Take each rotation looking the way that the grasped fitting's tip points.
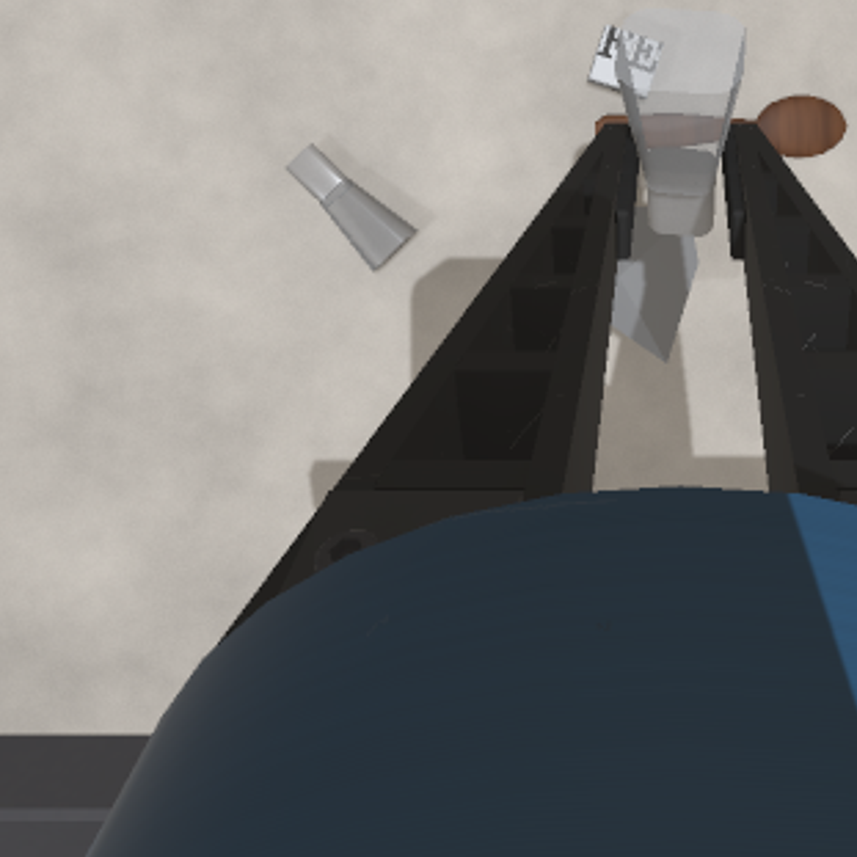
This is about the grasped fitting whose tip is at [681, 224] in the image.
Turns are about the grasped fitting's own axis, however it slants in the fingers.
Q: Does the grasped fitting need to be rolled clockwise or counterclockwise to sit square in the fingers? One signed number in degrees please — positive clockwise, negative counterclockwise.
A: -5
